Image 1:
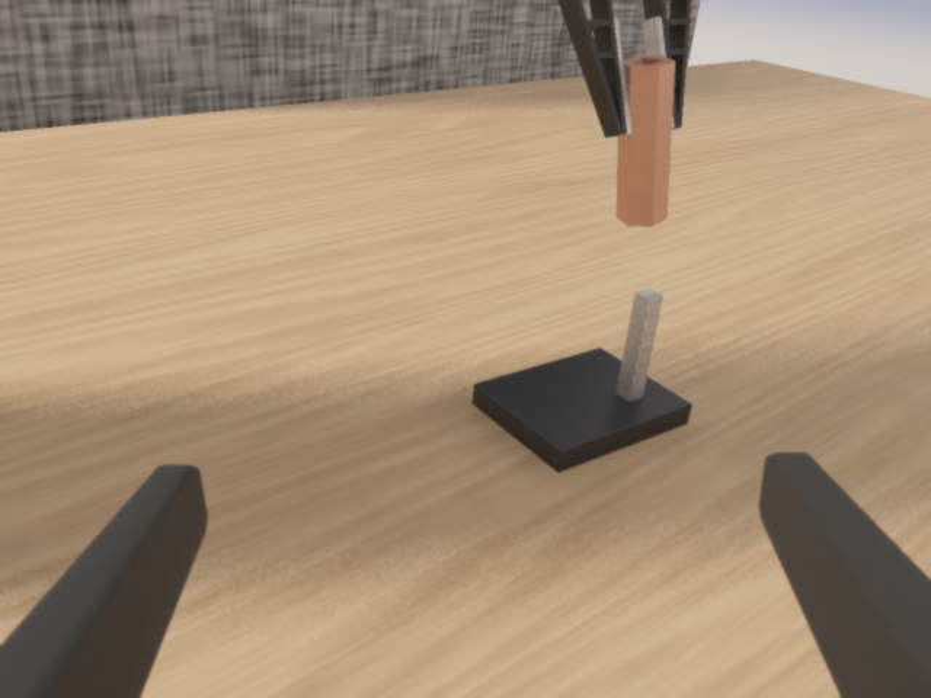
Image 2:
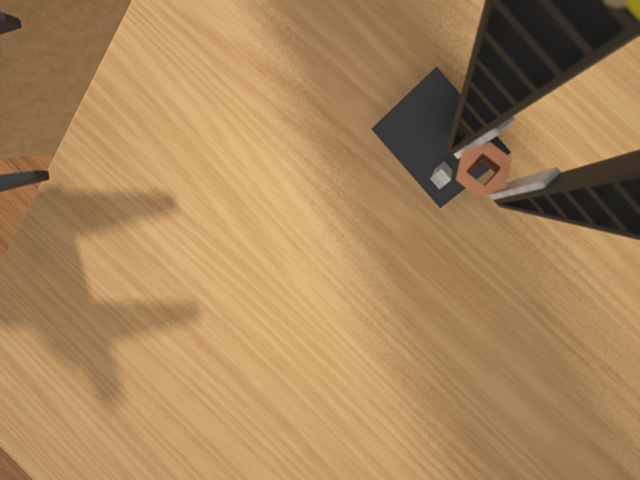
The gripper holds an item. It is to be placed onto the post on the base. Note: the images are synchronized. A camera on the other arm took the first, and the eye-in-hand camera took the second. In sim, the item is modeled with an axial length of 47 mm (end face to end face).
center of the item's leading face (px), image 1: (641, 218)
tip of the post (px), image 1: (649, 293)
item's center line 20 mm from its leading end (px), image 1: (643, 155)
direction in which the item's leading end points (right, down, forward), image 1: [0.07, 0.86, 0.50]
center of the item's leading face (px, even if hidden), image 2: (481, 173)
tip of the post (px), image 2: (440, 179)
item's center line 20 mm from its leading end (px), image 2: (482, 172)
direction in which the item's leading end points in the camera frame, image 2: [0.34, -0.12, 0.93]
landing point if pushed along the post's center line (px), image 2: (479, 168)
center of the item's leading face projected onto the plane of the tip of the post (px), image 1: (631, 272)
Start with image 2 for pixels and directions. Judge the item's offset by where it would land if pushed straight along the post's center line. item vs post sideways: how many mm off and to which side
15.7 mm, right
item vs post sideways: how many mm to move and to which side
15.7 mm, left
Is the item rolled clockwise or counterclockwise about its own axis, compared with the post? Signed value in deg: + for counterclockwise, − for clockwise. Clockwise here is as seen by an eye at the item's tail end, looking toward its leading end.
10
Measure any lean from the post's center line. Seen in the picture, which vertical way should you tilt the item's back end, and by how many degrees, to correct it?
Down, 8°
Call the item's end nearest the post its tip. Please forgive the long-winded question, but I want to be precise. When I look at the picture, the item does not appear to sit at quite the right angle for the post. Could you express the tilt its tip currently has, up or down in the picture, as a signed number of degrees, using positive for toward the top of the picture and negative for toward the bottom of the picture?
-8°
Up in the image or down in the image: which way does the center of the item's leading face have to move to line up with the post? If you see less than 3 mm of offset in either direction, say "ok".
down
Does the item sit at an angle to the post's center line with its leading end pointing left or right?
right
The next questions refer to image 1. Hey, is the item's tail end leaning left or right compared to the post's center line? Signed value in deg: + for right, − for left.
-8
